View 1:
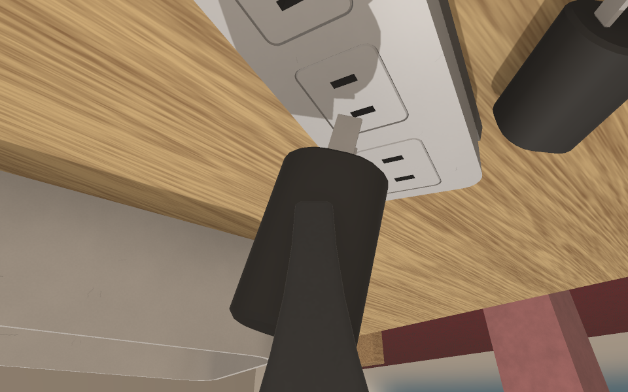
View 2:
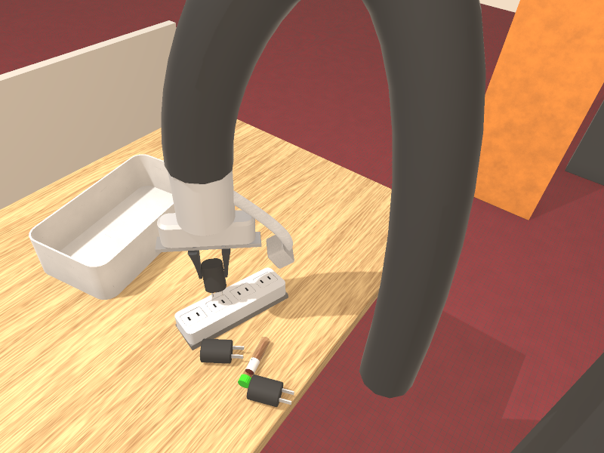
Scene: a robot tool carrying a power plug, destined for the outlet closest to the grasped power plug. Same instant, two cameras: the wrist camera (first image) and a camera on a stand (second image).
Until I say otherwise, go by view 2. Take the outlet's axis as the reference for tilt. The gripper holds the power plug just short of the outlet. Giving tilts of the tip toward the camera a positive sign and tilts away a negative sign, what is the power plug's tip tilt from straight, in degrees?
+8.0°
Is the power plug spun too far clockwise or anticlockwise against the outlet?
clockwise
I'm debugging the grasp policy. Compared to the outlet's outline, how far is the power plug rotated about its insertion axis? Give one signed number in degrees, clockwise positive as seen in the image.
30.6°
